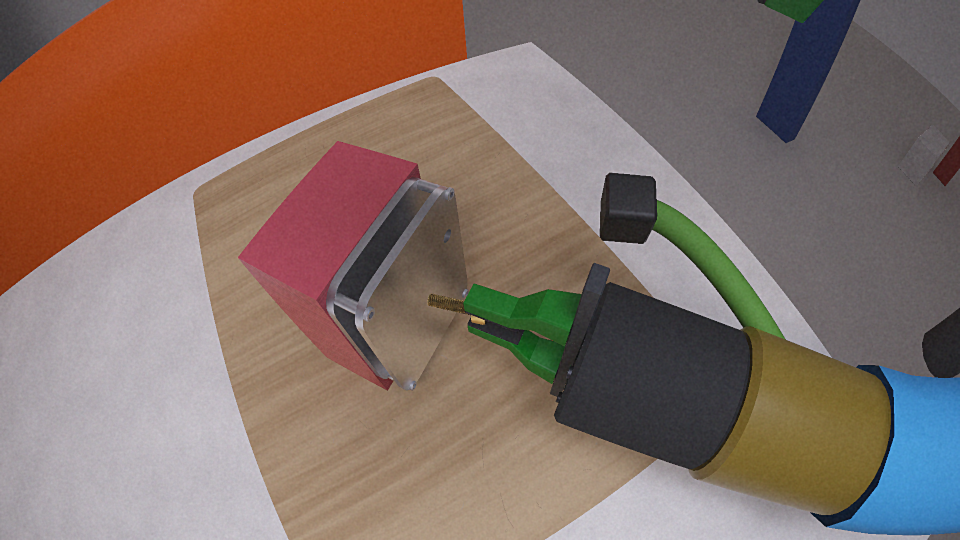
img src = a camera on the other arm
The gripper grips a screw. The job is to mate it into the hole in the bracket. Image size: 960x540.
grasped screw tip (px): (429, 299)
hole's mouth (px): (447, 236)
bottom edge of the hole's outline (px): (444, 242)
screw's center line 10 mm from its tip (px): (450, 304)
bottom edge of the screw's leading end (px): (428, 305)
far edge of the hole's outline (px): (449, 237)
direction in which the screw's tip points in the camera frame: [-0.95, -0.19, 0.23]
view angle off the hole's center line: 69 degrees
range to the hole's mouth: 21.4 cm
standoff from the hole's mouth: 9.2 mm
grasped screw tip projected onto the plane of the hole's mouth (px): (412, 291)
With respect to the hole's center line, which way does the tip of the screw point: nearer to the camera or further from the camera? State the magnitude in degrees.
2 degrees nearer
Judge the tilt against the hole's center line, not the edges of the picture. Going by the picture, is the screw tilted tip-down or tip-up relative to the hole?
tip-down
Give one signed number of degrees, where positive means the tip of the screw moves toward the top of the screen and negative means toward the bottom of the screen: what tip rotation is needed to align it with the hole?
10
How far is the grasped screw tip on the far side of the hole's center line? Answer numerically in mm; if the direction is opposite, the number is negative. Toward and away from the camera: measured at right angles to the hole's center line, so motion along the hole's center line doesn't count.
-15.0
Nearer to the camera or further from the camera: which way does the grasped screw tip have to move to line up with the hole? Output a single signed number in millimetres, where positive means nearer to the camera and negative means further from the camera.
-15.0
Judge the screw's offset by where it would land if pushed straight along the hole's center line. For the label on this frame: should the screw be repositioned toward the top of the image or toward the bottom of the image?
Top
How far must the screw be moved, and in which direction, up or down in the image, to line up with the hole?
30.4 mm up
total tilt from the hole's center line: 10 degrees
